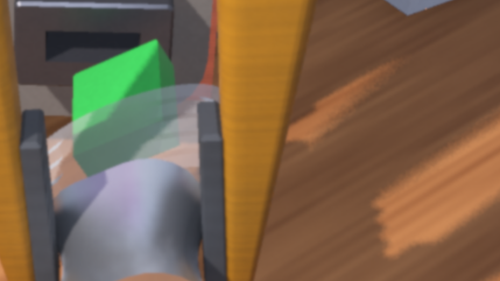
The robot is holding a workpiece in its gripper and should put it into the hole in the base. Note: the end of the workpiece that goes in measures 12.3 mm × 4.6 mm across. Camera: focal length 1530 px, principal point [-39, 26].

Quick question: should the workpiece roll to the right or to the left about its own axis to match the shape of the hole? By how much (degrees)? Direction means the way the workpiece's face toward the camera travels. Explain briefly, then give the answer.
Across its tip, its midline runs from [83, 85] to [163, 51]
Matched to the hole, that would run from [78, 68] to [168, 69]
So it's rolled about 30° to the left
So: Right, 30°

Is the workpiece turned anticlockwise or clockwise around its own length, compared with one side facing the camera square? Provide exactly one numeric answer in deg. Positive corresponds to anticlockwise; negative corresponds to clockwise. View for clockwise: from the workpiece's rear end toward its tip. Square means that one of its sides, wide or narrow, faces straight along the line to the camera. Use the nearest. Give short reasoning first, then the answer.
Across its tip, its midline runs from [83, 85] to [163, 51]
Square to the camera, that would run from [78, 70] to [168, 67]
So it's rolled about 26° anticlockwise
So: 26

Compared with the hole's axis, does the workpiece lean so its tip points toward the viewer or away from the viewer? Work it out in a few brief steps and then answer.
Tip at [123, 68]
30 mm back along its center line: [128, 225]
If it were straight, that would be at [125, 218]
The difference has a component of 7.6 px away from the viewer
At about 6.7 px/mm, that's 7.6 / 6.7 = 1.1 mm
Its rear end leans asin(1.1 / 30) = 2° that way, so its tip points toward the viewer
So: Toward

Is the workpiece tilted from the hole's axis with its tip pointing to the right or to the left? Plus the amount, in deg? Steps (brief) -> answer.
Tip at [123, 68]
30 mm back along its center line: [128, 225]
If it were straight, that would be at [125, 218]
The difference has a component of 3.4 px to the right
At about 8.77 px/mm, that's 3.4 / 8.77 = 0.4 mm
Its rear end leans asin(0.4 / 30) = 1° that way, so its tip points to the left
So: Left, 1°

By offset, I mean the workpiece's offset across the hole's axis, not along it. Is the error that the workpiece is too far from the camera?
No

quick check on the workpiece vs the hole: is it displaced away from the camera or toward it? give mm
toward the camera, 1.0 mm

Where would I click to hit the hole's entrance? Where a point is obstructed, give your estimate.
[92, 47]

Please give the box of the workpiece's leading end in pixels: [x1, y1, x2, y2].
[75, 39, 170, 97]

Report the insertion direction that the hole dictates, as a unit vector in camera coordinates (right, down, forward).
[0.08, -0.55, 0.83]

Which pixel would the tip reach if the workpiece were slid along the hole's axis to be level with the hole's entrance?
[122, 41]
